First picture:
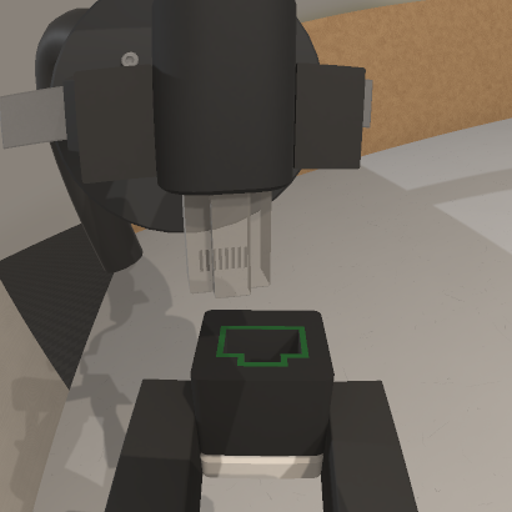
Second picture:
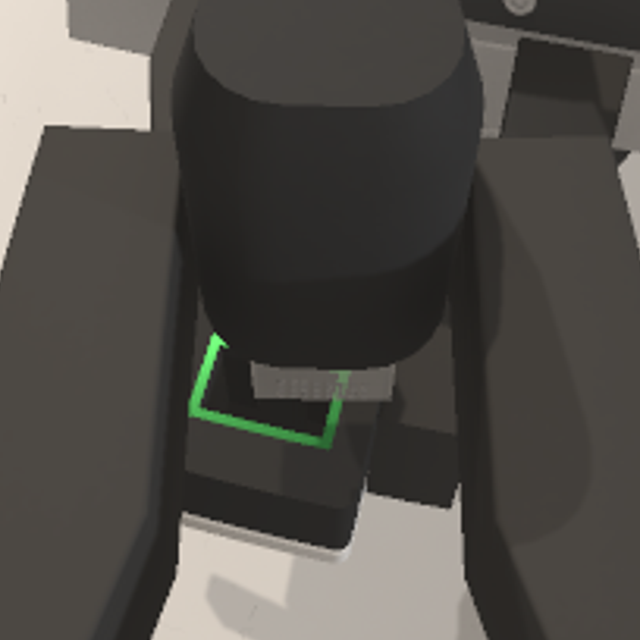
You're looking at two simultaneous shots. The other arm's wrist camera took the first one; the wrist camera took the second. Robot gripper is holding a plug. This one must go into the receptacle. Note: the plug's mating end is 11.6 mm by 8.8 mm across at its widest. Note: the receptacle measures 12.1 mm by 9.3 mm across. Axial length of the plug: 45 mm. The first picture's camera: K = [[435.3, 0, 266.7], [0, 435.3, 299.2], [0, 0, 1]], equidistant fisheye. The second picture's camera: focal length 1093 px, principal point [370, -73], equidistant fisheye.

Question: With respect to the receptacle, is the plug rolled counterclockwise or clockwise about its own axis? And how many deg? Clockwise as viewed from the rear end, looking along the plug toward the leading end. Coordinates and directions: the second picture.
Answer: Counterclockwise, 13°
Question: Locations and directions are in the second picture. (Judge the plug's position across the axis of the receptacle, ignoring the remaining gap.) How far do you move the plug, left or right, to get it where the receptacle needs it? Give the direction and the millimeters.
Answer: 5.0 mm left
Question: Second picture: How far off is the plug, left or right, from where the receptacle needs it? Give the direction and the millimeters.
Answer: 5.0 mm right
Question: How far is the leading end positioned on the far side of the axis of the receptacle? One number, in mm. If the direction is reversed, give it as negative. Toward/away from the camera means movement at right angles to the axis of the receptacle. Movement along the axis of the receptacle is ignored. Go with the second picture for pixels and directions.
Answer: -2.1
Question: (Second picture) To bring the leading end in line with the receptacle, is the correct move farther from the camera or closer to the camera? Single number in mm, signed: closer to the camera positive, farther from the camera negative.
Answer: -2.1
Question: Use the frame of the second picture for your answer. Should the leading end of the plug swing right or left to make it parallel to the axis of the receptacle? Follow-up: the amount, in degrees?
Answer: 0°
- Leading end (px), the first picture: [227, 281]
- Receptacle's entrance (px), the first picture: [262, 341]
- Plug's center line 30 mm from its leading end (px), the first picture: [223, 72]
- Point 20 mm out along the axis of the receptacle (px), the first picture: [263, 220]
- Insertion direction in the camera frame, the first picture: [-0.01, 0.88, 0.47]
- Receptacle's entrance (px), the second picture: [269, 391]
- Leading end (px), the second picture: [323, 366]
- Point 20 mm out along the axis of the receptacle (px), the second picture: [260, 296]
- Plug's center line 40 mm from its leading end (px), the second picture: [328, 81]
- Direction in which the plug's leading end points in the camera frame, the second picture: [-0.04, 0.73, 0.68]
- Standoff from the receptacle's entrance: 10.3 mm
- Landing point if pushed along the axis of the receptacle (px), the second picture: [322, 409]
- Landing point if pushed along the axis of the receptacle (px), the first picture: [229, 338]
